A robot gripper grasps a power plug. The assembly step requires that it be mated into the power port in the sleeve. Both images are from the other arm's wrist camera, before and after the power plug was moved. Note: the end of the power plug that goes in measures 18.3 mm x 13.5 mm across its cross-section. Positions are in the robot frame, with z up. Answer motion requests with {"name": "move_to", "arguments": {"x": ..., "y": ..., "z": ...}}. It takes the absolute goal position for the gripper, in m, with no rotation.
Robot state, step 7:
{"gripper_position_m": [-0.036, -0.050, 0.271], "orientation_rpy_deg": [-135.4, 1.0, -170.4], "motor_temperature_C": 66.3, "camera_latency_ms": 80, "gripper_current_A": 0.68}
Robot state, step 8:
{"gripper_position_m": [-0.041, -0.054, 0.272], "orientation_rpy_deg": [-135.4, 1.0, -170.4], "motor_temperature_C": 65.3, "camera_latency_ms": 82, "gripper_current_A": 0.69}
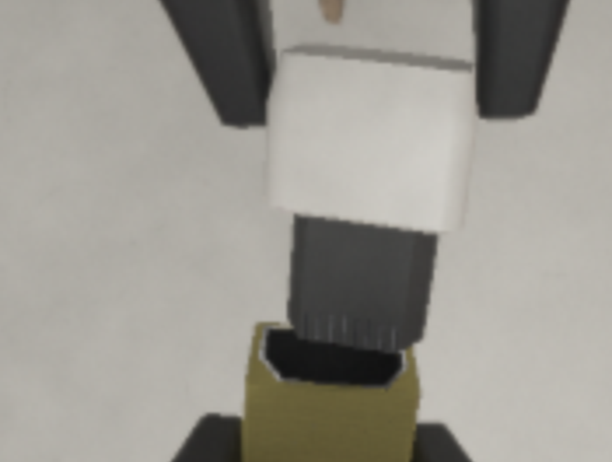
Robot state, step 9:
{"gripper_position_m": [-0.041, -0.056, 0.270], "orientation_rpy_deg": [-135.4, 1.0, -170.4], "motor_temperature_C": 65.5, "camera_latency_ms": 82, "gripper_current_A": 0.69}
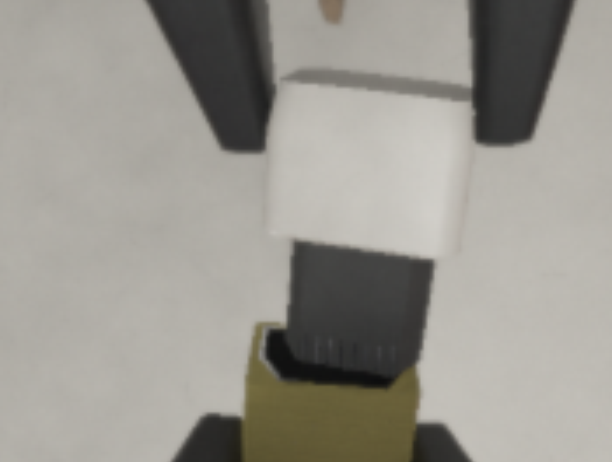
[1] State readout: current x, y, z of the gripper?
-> [-0.041, -0.056, 0.270]

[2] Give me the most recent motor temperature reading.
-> 65.5 C

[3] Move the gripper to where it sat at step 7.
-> {"name": "move_to", "arguments": {"x": -0.036, "y": -0.050, "z": 0.271}}
